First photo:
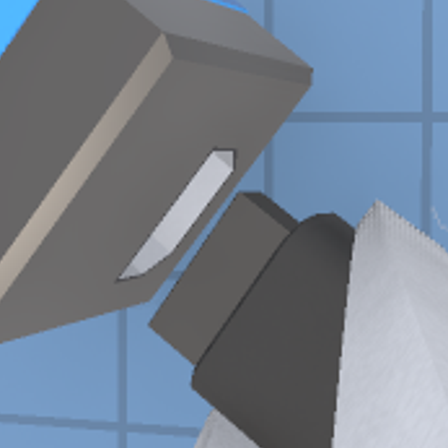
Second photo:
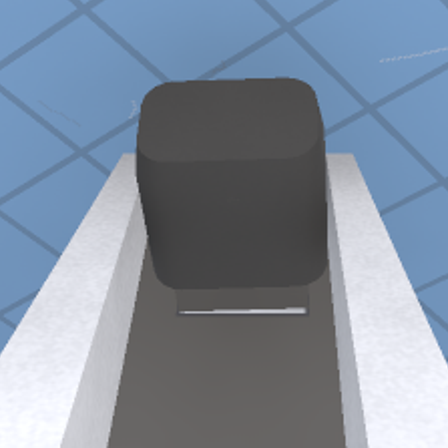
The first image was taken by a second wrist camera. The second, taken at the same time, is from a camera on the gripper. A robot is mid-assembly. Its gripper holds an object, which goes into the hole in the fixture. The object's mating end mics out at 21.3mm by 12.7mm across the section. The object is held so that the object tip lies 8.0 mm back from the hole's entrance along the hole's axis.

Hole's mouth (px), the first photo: (183, 213)
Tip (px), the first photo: (211, 256)
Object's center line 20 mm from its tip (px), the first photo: (328, 352)
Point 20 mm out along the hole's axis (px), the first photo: (292, 309)
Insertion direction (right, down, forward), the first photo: [-0.75, -0.63, 0.19]
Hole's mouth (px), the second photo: (243, 280)
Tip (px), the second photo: (244, 276)
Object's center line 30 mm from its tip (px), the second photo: (232, 158)
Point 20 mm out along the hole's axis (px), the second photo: (242, 204)
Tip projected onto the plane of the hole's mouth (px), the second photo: (245, 305)
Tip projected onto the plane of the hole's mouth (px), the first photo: (167, 217)
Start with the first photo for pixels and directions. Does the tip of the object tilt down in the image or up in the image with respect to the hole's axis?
Down
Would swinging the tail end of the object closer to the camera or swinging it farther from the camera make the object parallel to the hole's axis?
Farther
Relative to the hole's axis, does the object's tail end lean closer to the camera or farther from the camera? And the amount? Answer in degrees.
Closer, 4°
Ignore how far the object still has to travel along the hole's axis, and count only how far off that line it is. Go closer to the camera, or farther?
Farther.
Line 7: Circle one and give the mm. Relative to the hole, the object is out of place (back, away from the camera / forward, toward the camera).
Forward, toward the camera, 4.7 mm
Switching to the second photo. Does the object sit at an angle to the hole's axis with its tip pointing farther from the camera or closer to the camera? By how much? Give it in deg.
Farther, 3°
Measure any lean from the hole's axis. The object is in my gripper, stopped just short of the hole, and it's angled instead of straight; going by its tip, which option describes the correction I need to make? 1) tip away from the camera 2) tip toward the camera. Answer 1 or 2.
2
